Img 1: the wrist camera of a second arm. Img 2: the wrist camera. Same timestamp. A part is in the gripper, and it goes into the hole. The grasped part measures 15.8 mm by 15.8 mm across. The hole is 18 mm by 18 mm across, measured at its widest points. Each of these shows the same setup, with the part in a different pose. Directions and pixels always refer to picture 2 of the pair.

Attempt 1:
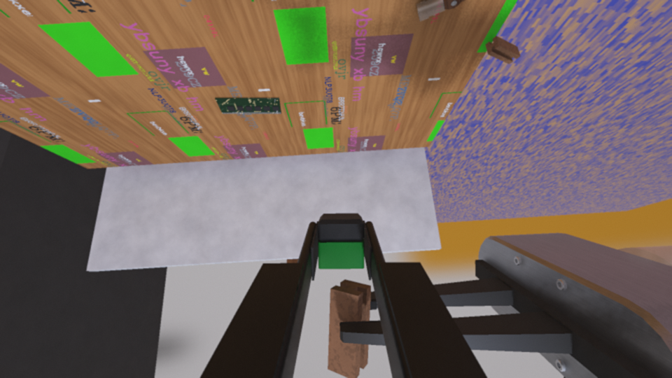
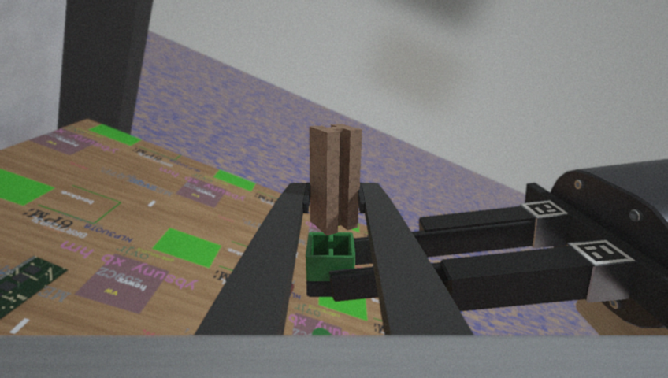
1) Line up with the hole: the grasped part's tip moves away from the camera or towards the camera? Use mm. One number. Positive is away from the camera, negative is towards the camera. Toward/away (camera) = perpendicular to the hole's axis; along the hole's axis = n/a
5.0
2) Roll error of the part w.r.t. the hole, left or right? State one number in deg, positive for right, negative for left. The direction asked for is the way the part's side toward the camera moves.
29
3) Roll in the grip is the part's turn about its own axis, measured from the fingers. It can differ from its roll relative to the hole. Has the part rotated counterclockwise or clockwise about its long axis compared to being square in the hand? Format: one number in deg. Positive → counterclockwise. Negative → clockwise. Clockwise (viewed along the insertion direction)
29
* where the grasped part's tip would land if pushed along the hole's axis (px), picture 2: x=333, y=249
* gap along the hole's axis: 13.1 mm

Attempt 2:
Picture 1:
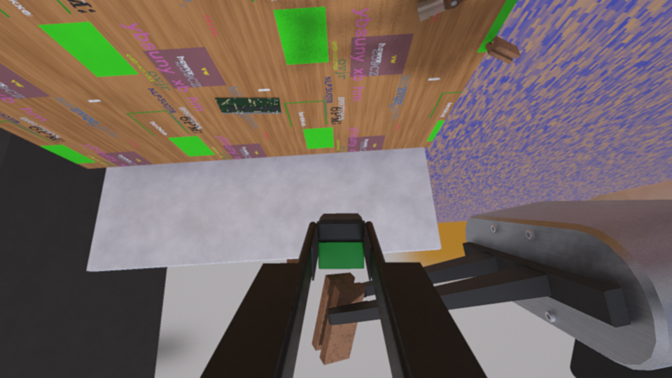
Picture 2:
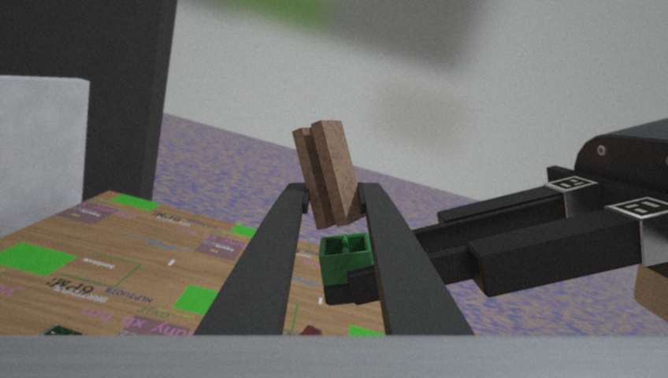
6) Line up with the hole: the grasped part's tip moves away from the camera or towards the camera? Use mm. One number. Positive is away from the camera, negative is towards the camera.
2.0
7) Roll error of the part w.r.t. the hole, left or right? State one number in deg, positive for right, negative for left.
-30
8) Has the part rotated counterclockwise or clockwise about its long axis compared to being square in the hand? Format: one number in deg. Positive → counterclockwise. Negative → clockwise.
-33
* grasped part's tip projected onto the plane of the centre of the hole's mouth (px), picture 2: x=344, y=245
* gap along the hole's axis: 10.5 mm

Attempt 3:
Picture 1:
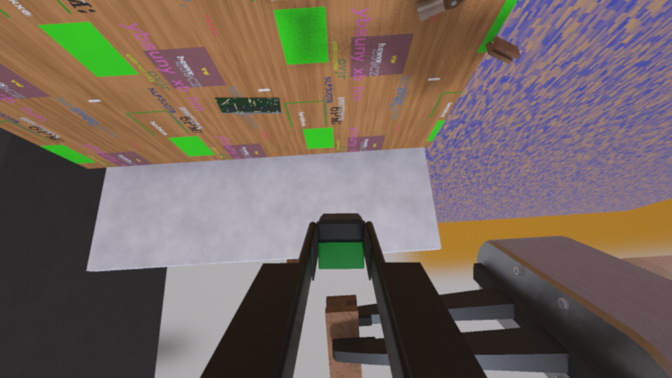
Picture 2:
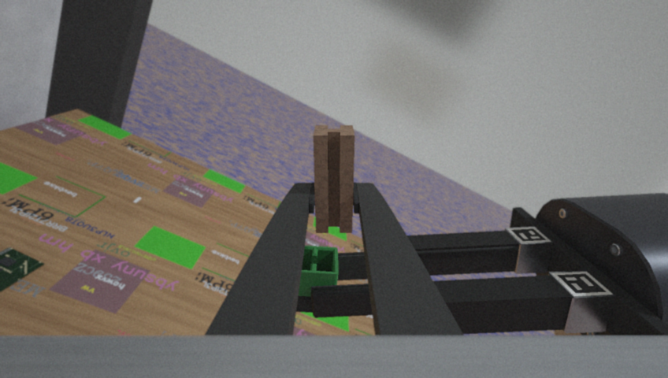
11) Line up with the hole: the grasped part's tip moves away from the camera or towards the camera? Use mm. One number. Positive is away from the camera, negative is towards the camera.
-0.3
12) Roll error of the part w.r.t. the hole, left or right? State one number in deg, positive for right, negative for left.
0
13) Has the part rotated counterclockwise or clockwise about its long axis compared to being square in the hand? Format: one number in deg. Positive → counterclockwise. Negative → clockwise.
0
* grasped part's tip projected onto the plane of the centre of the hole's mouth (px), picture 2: x=331, y=259
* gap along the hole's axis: 18.8 mm

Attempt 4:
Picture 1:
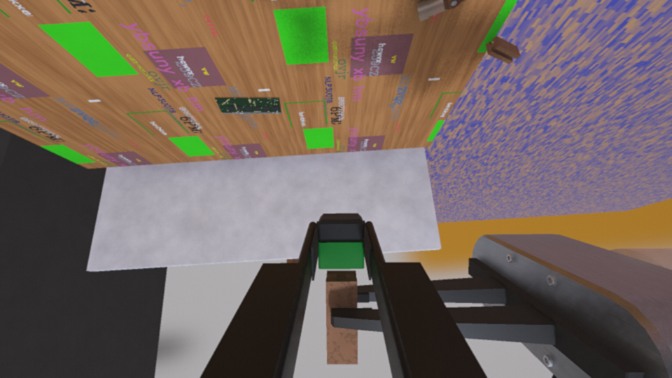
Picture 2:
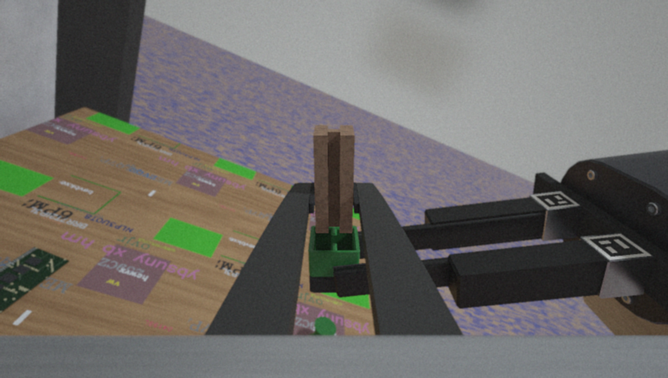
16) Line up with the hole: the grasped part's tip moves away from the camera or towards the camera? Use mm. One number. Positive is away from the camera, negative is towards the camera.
0.0
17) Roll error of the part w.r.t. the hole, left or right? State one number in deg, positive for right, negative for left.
0
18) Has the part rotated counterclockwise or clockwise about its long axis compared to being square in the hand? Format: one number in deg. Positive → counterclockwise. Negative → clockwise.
0
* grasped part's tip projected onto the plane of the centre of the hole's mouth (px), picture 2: x=334, y=238
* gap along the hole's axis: 7.6 mm

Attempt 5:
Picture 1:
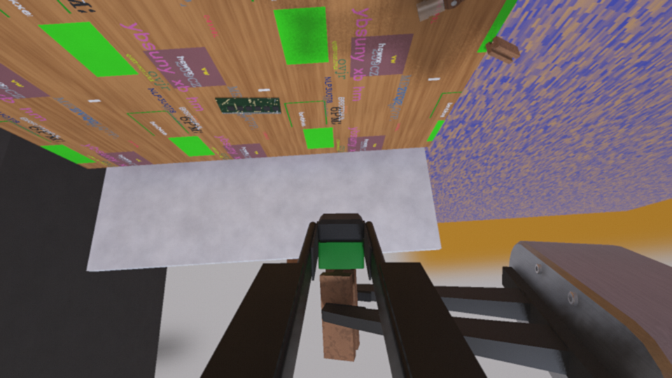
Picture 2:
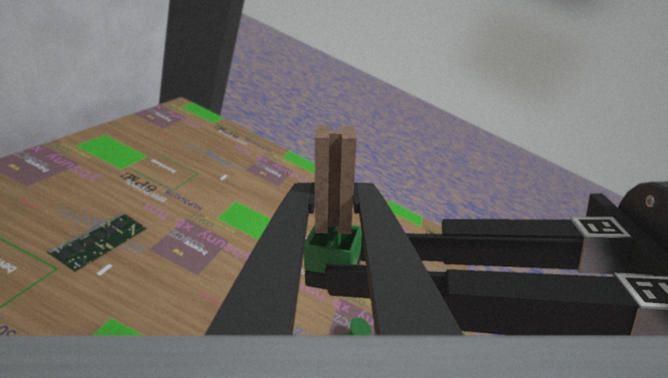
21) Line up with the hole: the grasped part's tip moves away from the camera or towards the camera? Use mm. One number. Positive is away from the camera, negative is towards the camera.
-1.7
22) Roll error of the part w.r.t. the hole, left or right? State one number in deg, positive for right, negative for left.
14
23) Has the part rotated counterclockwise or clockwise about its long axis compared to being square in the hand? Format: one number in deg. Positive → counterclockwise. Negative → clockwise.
0
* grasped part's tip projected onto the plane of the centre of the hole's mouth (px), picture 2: x=333, y=233
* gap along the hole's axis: 5.3 mm
